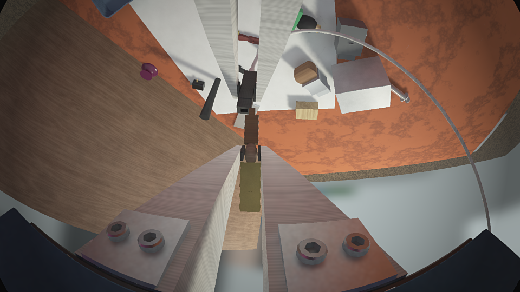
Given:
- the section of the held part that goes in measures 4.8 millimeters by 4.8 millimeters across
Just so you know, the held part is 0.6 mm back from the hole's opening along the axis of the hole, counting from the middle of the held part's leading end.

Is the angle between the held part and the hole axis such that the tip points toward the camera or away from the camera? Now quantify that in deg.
Toward, 4 degrees
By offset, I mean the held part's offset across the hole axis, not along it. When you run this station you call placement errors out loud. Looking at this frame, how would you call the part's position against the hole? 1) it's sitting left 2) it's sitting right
2
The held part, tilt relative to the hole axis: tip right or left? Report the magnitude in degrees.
Left, 7 degrees
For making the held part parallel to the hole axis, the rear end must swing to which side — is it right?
No
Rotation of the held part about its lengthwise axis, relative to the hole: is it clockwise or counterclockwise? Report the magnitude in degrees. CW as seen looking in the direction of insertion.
Hard to tell from this view: somewhere between 19 degrees clockwise and 52 degrees counterclockwise. A closer look or another angle would help.
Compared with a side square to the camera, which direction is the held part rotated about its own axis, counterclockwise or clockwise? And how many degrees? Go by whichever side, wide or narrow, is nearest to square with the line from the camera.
Unclear from this view: probably between 26 degrees clockwise and 45 degrees counterclockwise. I'd look again from closer, or from another side.
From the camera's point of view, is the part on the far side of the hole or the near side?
The near side
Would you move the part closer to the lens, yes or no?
No
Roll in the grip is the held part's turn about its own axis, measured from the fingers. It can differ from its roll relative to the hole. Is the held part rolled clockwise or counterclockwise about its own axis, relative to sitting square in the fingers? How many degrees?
Hard to tell from this view: probably between 21 degrees clockwise and 51 degrees counterclockwise. A closer look or another angle would help.
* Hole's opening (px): [243, 110]
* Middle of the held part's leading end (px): [252, 109]
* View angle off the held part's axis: 65 degrees
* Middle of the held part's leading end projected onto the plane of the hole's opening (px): [252, 108]
